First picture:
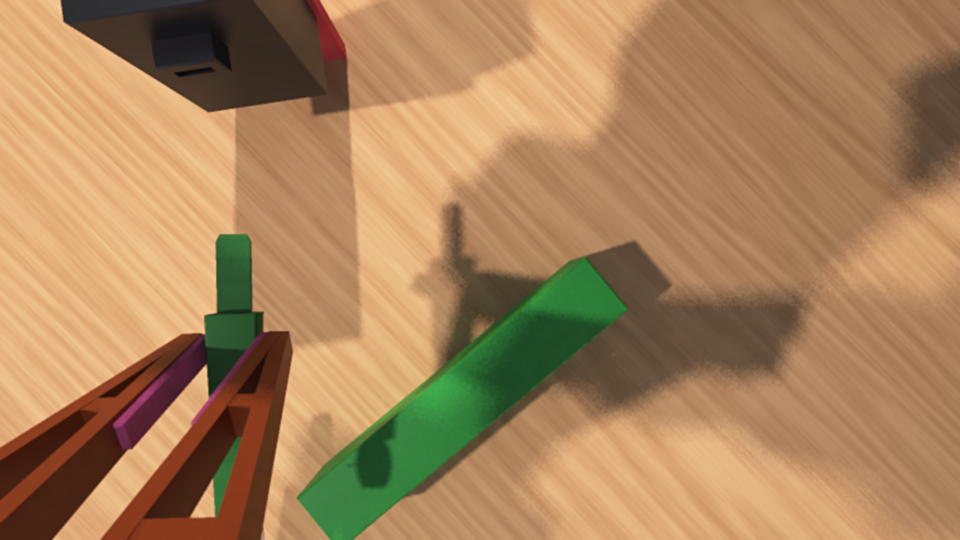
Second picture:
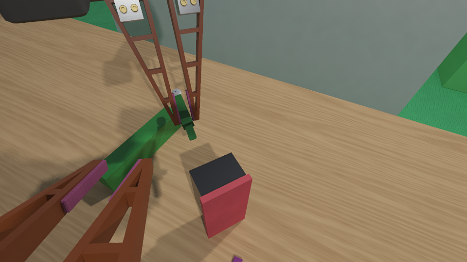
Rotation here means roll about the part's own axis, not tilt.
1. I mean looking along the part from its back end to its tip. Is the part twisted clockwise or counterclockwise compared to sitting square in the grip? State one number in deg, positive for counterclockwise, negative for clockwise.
-12
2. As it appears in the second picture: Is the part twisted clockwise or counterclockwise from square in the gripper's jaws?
counterclockwise
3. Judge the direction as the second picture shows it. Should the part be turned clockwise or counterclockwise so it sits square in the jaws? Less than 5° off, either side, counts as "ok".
clockwise
